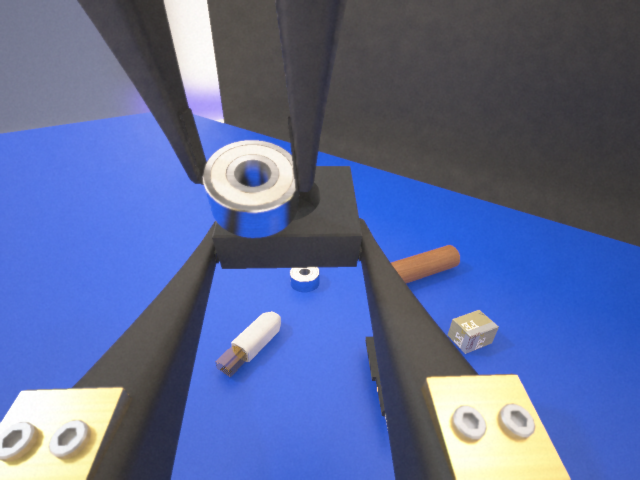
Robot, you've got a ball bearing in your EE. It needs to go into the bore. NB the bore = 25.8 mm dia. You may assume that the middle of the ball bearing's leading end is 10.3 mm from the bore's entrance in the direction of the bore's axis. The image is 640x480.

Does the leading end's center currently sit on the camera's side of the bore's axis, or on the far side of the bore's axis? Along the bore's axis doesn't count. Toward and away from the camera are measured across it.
camera's side
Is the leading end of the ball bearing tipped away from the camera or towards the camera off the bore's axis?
away
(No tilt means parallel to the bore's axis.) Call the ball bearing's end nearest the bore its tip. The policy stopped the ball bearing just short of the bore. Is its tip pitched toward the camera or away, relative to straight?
Its tip is pitched away from the camera.
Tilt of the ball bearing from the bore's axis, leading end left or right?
left
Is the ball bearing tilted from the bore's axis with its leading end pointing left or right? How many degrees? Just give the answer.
left, 3°
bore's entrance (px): (283, 195)
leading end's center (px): (255, 201)
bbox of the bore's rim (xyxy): [244, 172, 320, 221]
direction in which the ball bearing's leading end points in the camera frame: [-0.11, 0.53, 0.84]
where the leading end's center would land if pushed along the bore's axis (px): (259, 226)
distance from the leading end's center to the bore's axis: 16.1 mm
